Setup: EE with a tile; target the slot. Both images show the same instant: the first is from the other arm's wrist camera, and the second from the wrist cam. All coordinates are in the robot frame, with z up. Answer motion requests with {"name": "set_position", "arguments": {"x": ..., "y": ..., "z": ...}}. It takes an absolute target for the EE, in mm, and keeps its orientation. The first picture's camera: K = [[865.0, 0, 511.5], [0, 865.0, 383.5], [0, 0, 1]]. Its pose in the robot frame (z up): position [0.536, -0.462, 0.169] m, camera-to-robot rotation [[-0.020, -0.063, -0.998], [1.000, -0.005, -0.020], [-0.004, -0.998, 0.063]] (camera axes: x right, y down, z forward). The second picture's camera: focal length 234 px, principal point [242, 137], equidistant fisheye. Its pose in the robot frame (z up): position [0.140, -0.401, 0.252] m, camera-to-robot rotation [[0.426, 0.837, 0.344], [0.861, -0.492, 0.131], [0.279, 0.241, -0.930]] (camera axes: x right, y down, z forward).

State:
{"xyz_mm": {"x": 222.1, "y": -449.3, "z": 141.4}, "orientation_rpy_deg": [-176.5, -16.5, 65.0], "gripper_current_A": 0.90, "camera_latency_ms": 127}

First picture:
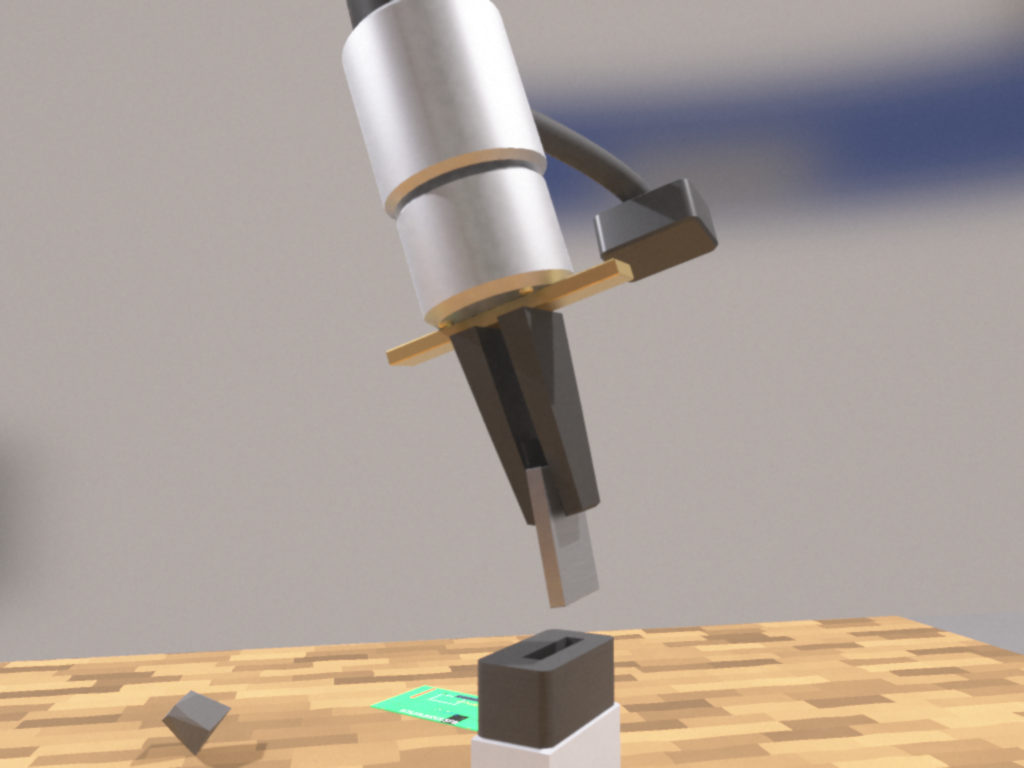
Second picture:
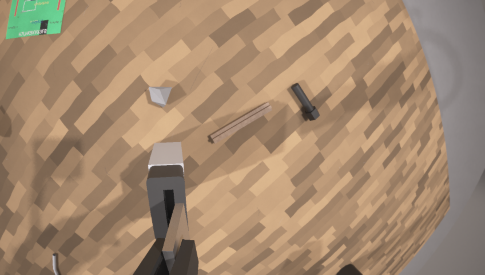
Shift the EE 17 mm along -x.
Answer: {"name": "set_position", "arguments": {"x": 205.1, "y": -449.3, "z": 141.4}}
